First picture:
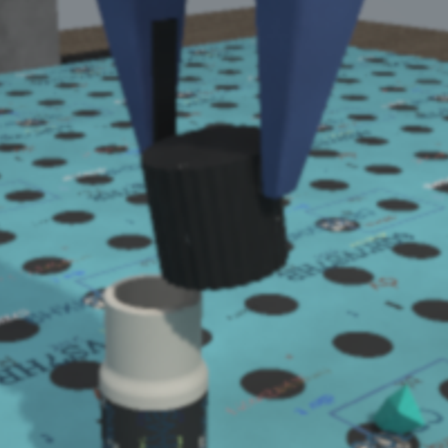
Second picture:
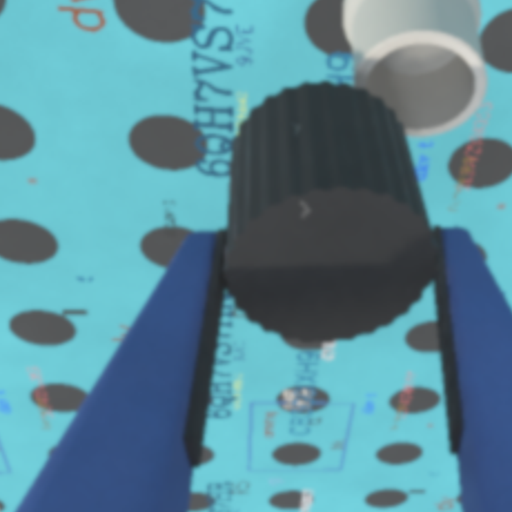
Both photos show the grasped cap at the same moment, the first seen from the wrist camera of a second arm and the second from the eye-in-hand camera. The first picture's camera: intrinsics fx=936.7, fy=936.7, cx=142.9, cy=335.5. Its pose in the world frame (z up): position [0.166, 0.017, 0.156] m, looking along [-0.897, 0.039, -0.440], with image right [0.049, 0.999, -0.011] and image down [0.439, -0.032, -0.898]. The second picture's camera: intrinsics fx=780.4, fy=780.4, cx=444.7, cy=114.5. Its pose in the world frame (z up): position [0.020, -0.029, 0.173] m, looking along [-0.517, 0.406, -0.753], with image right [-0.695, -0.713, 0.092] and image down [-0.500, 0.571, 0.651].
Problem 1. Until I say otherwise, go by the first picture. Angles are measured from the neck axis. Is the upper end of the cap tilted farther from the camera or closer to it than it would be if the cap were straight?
closer

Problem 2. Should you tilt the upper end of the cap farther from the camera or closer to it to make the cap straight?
farther

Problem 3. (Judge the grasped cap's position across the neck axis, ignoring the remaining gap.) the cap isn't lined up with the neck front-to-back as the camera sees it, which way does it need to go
back, away from the camera

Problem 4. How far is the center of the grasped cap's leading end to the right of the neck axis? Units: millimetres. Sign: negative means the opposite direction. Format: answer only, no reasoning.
+17.2

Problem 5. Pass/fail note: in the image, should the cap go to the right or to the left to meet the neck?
To the left

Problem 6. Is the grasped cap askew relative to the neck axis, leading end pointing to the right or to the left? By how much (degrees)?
9° right
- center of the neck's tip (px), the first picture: x=153, y=292
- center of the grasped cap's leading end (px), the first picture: x=224, y=262
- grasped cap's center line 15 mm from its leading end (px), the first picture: x=215, y=202
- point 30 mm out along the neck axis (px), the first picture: x=152, y=175
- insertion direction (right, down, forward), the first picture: [0.01, 0.90, 0.44]
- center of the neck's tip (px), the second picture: x=420, y=88
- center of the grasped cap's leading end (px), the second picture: x=321, y=155
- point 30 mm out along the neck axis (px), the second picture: x=434, y=210
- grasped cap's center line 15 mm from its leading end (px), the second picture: x=327, y=211
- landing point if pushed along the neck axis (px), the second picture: x=322, y=114
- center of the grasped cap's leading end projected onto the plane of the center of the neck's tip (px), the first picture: x=223, y=305

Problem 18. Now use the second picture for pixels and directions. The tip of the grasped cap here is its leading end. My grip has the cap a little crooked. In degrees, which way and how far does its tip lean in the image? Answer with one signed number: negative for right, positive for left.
6°
